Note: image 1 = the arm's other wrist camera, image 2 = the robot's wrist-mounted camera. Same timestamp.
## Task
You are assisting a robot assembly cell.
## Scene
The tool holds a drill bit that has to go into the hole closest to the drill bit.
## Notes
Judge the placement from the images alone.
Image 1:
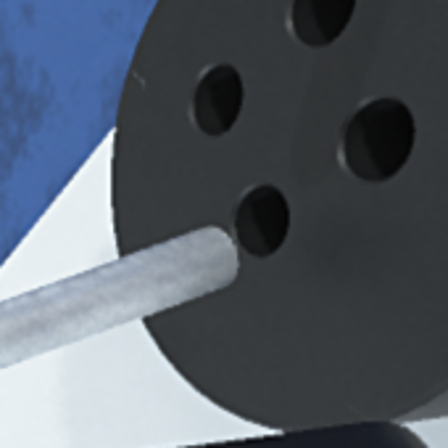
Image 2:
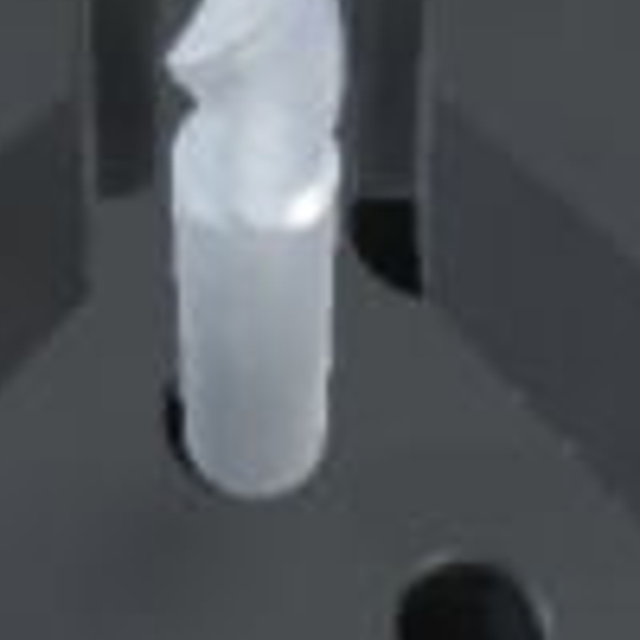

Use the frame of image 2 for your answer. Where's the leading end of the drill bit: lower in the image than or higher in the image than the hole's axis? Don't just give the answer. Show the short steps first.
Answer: Leading end at [255, 436], hole at [240, 418]
Gap along the axis ≈ 9.4 mm
Pushed straight in, it lands at [210, 500]
Its miss has a component of 85.3 px toward the bottom of the picture
Scale that way ≈ 16.93 px/mm
Offset = 85.3 / 16.93 = 5.0 mm
Answer: lower

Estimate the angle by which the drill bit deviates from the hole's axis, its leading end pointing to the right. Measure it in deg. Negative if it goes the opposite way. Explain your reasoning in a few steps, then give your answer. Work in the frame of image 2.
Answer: Leading end at [255, 436]
30 mm back along its center line: [255, 181]
If it were straight, that would be at [432, 183]
The difference has a component of 171.8 px to the left
At about 21.72 px/mm, that's 171.8 / 21.72 = 7.9 mm
Its rear end leans asin(7.9 / 30) = 15° that way, so its leading end points to the right
Answer: 15
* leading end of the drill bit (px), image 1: [221, 254]
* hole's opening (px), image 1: [258, 221]
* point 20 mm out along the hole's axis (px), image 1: [125, 229]
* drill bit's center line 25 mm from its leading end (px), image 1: [35, 322]
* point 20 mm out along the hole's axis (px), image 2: [342, 268]
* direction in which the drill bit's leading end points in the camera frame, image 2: [0.00, 0.54, 0.84]
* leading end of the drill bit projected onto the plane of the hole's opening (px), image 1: [283, 250]

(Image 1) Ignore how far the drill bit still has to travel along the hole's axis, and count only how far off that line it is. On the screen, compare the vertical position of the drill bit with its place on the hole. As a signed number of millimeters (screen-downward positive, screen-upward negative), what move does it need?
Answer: -3.7 mm

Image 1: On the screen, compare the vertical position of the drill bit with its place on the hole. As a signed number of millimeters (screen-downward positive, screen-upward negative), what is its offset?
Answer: +3.7 mm
